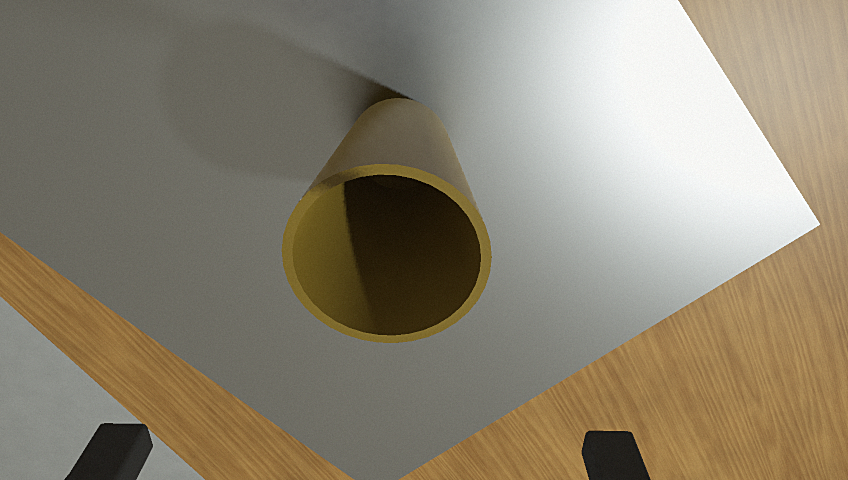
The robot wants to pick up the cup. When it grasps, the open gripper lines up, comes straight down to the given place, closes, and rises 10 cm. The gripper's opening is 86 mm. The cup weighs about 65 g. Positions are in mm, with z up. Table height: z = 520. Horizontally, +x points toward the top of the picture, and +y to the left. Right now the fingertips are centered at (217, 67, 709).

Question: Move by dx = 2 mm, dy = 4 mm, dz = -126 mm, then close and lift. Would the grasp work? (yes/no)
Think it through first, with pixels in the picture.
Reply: Open fingertips: (273, 173) and (496, 177)
Their height above the table: 63 mm
Way in: clear.
The fingers overlap it by 44 mm from their tips.
Width at the pads: 62 mm
Once gripped, the pads press on it about 10° from head-on.
Weight: about 65 g
Center of mass: (394, 191), 12 mm horizontally from the middle of where it's gripped
The pads can hold that.
Answer: yes
